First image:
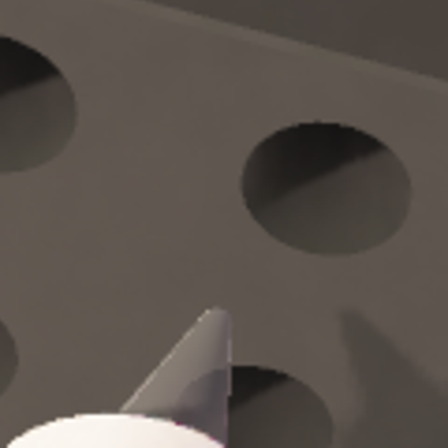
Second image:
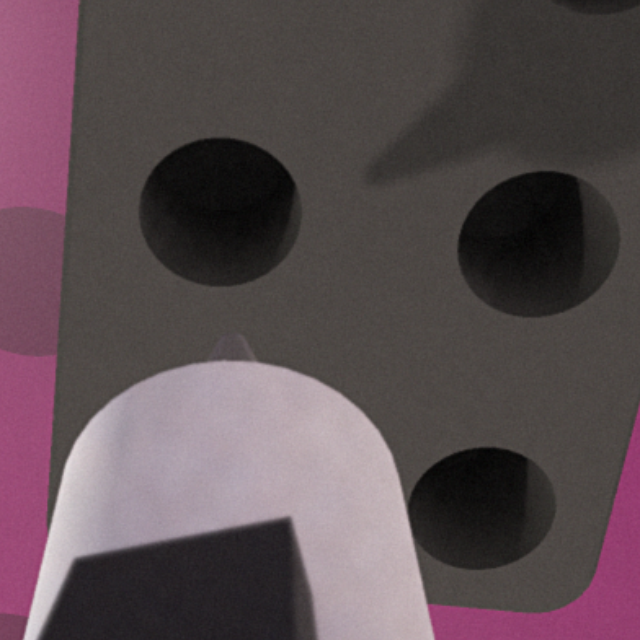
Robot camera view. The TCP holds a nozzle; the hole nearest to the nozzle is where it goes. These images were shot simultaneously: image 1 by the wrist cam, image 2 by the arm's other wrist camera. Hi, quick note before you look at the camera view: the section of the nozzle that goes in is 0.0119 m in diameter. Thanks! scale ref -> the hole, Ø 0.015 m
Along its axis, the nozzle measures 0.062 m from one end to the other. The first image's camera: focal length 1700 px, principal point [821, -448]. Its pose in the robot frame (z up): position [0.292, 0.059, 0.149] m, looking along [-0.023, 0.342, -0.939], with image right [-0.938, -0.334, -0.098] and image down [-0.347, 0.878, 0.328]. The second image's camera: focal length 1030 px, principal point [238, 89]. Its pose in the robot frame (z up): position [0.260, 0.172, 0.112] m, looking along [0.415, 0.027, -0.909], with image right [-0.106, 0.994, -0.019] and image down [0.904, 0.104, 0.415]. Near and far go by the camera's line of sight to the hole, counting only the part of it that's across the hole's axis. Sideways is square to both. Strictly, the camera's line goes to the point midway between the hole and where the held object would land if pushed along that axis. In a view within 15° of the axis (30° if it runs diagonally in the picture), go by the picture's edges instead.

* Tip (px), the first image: [217, 319]
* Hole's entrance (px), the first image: [326, 190]
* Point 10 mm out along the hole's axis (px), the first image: [296, 276]
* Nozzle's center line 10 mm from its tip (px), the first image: [174, 424]
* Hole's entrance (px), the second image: [220, 213]
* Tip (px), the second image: [232, 345]
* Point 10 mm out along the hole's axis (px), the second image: [217, 264]
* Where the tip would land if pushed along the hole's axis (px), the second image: [234, 263]
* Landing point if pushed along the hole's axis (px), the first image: [268, 191]

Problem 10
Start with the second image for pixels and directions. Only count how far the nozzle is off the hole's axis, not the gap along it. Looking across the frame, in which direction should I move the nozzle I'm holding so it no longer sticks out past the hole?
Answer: To the left.

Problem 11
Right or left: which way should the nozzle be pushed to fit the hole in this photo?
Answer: It should be pushed to the left.

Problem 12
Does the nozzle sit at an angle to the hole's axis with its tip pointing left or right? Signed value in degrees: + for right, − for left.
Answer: 0

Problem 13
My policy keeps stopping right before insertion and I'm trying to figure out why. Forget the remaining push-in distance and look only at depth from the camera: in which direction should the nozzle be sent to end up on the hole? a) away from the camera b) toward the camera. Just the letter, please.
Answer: b

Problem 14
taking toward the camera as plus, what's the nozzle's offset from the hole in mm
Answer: -5 mm

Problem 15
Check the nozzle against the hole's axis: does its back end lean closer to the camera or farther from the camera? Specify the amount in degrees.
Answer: 1° farther

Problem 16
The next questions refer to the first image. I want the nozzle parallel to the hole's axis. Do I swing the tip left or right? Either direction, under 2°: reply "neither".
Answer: neither

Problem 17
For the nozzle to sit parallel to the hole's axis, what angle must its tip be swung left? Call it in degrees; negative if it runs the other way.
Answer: 1
